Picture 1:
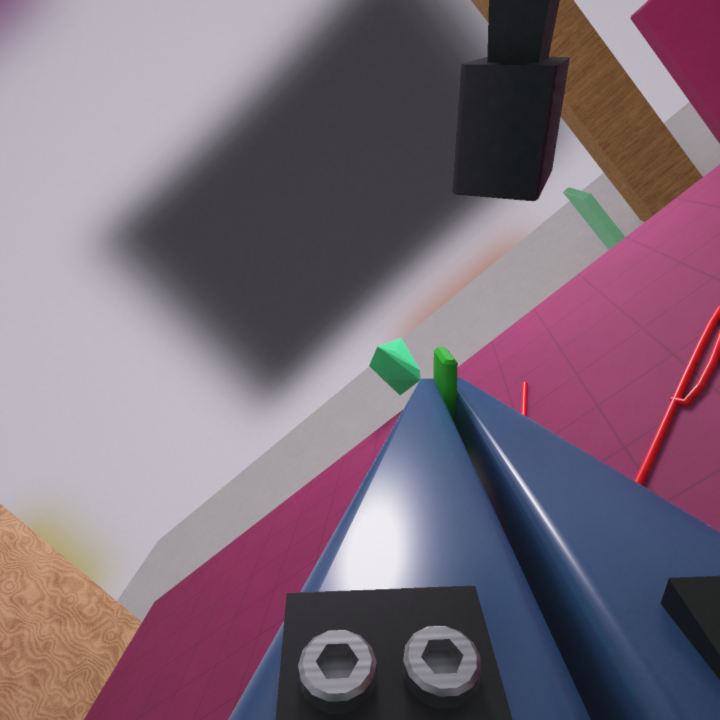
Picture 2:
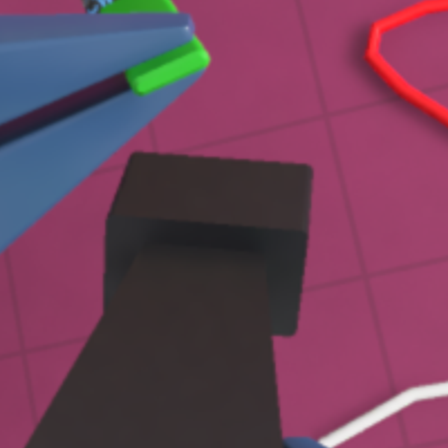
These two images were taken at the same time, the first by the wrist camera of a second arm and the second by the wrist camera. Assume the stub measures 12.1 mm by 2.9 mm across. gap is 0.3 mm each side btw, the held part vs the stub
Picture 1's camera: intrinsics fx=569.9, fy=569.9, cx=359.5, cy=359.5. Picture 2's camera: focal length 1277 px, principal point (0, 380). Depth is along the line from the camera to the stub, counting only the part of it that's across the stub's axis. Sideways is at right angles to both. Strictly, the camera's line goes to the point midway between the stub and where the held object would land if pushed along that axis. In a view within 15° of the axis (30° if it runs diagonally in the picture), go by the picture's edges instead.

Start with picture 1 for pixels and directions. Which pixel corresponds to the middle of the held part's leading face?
(505, 182)
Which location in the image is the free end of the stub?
(445, 352)
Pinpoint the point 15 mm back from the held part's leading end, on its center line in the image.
(515, 88)
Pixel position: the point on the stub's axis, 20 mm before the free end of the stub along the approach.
(448, 248)
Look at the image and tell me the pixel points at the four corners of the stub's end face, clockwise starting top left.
(437, 346), (444, 346), (454, 359), (446, 359)
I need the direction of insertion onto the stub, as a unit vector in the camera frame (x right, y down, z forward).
[0.01, 0.97, 0.26]
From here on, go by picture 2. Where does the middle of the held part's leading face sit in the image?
(216, 207)
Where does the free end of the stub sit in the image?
(170, 74)
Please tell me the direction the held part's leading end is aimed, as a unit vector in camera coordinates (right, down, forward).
[0.23, -0.54, 0.81]
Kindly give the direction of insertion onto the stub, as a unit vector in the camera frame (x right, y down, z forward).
[-0.02, -0.46, 0.89]
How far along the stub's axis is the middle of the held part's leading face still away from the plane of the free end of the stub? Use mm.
32 mm
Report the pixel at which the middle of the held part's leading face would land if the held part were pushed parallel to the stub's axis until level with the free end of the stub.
(181, 136)
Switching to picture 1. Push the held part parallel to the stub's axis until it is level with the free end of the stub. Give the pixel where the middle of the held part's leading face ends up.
(496, 354)
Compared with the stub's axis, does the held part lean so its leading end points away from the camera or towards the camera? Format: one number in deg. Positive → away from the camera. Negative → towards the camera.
+15.1
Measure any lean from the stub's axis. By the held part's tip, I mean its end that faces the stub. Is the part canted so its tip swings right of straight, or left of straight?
Left
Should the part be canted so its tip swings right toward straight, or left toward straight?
Right
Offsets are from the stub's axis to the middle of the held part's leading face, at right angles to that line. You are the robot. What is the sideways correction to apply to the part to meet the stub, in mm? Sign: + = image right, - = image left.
-10 mm
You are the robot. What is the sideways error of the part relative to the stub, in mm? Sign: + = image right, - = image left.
+10 mm
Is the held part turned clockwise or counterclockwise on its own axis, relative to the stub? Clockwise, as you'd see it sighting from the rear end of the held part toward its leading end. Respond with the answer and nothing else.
Clockwise
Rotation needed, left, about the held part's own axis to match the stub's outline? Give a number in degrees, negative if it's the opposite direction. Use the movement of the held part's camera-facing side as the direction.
-24.4
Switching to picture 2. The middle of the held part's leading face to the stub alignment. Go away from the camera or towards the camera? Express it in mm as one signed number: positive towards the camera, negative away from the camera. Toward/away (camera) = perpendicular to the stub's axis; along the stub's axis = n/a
+9
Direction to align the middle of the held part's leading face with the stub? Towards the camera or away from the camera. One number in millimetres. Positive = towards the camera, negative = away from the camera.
+9
